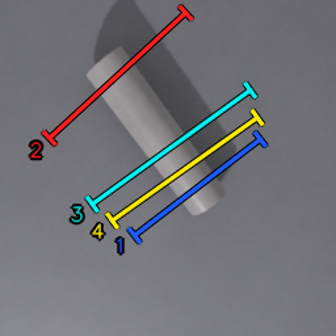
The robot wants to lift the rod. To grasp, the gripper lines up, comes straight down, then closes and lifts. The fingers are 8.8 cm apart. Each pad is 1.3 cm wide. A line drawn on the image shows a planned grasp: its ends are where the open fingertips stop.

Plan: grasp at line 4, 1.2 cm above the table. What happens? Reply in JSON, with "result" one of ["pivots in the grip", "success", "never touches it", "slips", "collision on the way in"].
{"result": "success"}
